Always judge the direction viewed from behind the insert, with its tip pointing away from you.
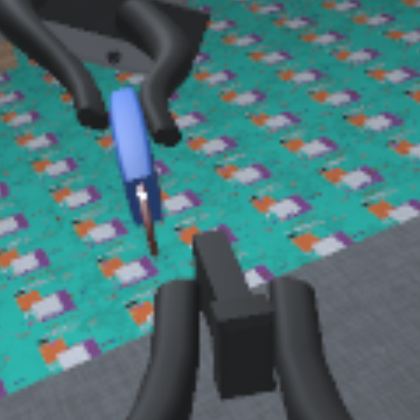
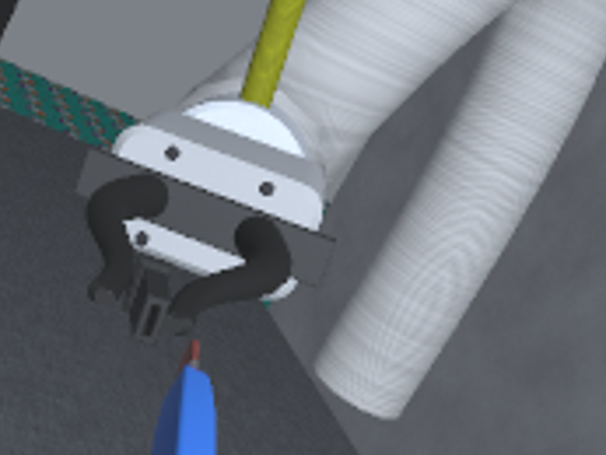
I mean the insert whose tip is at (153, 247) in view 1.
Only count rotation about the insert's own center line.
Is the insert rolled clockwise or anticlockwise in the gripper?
clockwise
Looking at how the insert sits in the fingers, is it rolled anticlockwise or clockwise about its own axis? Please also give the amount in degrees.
clockwise, 30°
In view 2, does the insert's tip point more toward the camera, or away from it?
away
